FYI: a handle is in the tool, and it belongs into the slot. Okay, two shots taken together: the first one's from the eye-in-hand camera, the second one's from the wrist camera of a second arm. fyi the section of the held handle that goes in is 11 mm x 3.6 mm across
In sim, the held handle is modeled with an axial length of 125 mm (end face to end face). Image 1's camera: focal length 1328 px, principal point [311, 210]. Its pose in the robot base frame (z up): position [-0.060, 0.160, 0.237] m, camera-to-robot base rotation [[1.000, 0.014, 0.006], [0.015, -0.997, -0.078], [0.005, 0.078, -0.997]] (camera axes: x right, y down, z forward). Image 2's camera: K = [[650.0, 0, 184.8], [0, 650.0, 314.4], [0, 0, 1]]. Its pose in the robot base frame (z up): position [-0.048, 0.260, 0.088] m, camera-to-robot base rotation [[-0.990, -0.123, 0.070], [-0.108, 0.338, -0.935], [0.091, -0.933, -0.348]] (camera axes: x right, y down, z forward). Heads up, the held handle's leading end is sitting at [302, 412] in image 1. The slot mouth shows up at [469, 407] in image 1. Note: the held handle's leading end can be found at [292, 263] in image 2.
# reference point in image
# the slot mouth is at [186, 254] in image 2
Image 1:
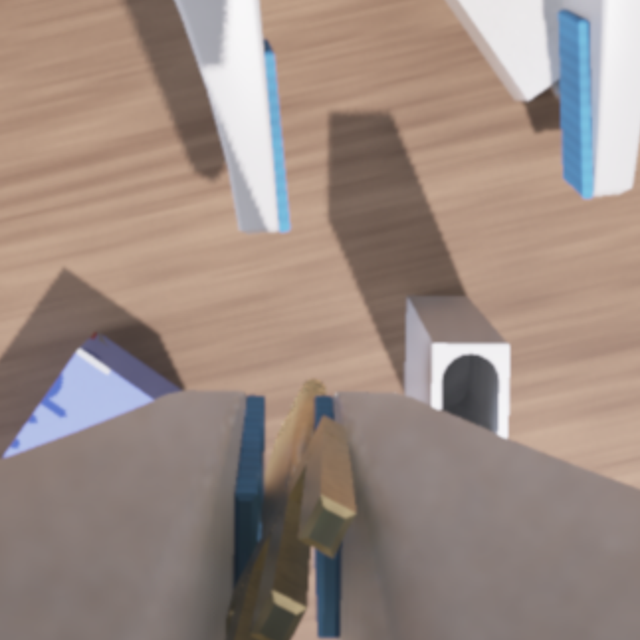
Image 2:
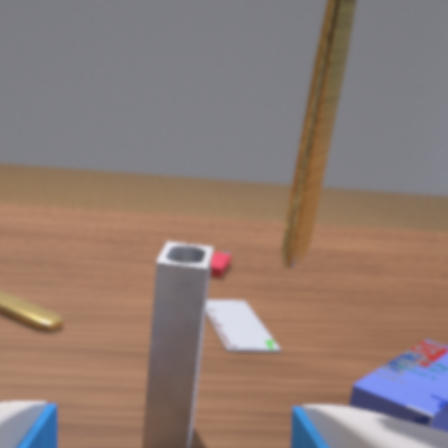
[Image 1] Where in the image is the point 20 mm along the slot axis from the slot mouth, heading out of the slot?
[489, 443]

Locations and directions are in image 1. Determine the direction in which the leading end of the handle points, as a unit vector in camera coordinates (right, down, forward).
[0.01, 0.05, 1.00]

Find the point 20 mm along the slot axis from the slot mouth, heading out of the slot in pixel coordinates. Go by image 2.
[194, 165]

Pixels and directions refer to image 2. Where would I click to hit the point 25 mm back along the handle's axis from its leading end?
[313, 153]

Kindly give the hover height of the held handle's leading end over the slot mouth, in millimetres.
1

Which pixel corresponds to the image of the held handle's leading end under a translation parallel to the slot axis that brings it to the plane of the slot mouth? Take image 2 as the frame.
[292, 265]

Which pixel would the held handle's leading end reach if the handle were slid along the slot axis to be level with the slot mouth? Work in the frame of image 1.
[302, 411]

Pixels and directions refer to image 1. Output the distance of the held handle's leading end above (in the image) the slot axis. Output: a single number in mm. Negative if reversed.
-1

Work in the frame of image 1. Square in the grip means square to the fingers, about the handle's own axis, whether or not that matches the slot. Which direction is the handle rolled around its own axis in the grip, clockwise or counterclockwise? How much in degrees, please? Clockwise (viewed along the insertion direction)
27 degrees clockwise

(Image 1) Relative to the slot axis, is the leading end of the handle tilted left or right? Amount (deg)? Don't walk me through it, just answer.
1 degree right

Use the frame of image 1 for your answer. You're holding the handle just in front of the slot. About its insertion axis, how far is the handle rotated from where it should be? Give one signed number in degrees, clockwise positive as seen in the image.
+27°

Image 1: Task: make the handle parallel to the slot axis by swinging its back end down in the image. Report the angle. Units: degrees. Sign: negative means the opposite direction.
7

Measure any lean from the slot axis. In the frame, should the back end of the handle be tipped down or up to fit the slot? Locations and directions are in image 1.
down

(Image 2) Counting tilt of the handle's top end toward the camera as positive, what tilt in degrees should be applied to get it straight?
-7°

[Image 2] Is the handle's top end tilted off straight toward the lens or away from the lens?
Toward the lens, 7 degrees.

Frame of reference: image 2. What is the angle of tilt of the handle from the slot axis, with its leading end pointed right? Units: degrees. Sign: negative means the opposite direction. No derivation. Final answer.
-1
